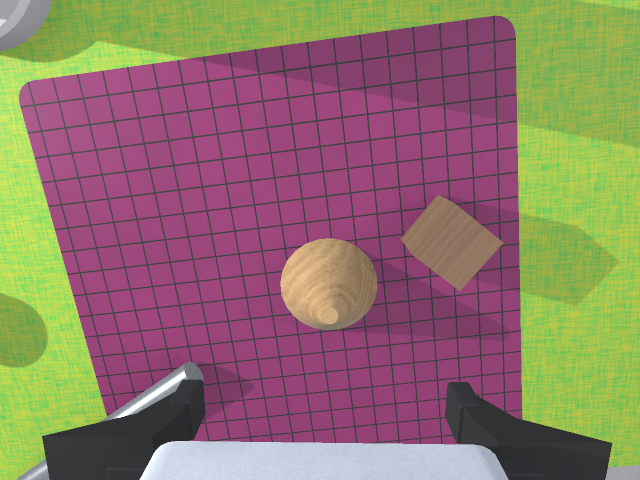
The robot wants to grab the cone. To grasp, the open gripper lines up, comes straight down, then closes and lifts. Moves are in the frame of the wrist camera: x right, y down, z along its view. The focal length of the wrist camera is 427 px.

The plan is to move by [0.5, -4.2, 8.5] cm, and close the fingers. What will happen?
The fingers miss it, and close on air.

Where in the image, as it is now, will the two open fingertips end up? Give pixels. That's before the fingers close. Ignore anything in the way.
[252, 271] and [411, 272]

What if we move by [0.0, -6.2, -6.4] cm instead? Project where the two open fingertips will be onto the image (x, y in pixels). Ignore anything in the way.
[131, 233] and [527, 235]

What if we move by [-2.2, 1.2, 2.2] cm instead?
[168, 407] and [381, 409]

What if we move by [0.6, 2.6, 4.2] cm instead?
[240, 419] and [432, 421]

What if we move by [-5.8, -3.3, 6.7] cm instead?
[130, 290] and [301, 291]
